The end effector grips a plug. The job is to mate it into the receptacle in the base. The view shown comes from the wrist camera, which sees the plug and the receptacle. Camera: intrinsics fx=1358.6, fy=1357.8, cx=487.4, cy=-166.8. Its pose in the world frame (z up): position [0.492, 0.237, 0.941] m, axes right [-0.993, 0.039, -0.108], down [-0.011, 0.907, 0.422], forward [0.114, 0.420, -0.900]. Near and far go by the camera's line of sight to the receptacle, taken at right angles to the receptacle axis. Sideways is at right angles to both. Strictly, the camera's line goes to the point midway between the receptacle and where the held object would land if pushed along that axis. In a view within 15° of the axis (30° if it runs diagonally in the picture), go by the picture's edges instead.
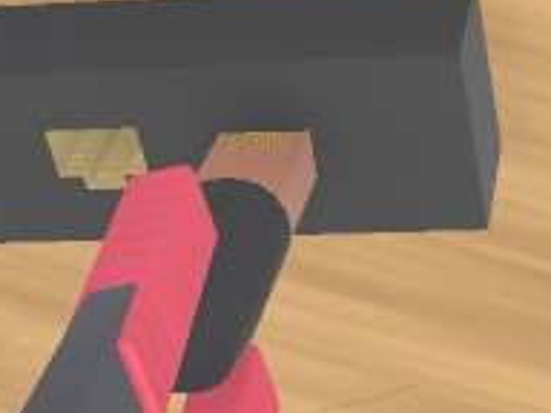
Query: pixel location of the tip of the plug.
(268, 154)
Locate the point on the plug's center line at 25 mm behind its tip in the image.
(208, 279)
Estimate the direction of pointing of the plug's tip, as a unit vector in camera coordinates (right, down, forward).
[0.11, -0.32, 0.94]
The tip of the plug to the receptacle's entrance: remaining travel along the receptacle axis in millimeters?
1.7 mm
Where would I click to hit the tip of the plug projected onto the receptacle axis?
(91, 161)
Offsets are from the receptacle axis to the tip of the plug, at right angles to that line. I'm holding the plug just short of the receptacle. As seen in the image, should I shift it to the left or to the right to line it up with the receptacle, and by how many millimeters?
To the left, 19.7 mm
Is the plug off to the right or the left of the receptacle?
It's off to the right.
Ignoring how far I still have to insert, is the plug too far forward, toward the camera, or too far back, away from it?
It's too far forward.
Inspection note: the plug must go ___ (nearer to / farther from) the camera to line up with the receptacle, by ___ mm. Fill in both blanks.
Farther from, 13.2 mm
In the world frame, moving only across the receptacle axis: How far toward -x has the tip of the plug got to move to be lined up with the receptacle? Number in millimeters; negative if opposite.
-23.6
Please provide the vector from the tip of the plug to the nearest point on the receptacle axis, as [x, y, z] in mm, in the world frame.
[23.6, 2.3, 0.0]
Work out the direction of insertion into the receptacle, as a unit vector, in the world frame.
[0.00, 0.00, -1.00]
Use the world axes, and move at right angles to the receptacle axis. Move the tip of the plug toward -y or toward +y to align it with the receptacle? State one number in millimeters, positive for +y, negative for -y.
2.3
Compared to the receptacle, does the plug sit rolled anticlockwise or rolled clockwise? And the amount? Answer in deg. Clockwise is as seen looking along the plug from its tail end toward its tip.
Clockwise, 1 deg
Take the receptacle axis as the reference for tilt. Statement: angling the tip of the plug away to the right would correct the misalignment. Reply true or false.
false
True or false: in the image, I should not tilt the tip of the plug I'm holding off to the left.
False
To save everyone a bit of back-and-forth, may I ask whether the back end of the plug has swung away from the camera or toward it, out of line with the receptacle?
Toward
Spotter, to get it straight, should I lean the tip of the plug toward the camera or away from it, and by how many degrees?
Toward the camera, 5°
